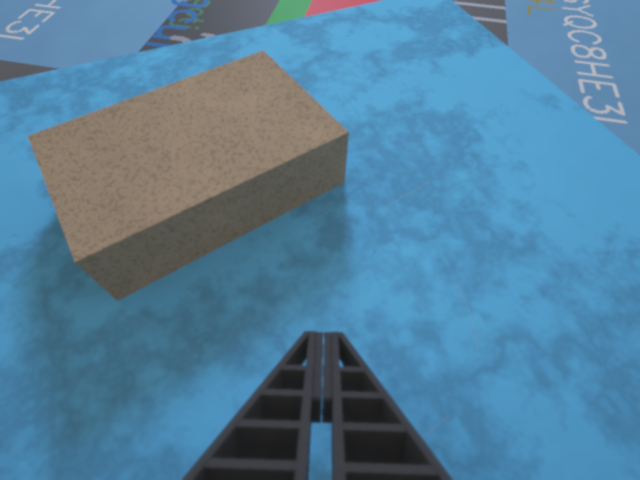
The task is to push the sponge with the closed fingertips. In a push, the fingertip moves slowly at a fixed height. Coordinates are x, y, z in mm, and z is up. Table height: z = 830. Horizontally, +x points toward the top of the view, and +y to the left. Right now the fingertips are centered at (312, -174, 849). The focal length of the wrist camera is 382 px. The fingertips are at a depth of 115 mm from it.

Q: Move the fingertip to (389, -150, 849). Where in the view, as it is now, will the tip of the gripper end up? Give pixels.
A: (263, 156)

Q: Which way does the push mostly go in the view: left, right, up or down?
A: up

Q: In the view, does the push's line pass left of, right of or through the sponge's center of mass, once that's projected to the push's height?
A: Right of it

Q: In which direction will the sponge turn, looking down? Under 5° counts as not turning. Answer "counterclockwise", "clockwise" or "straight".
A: counterclockwise

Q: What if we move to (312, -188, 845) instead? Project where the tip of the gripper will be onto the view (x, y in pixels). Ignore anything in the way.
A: (367, 346)
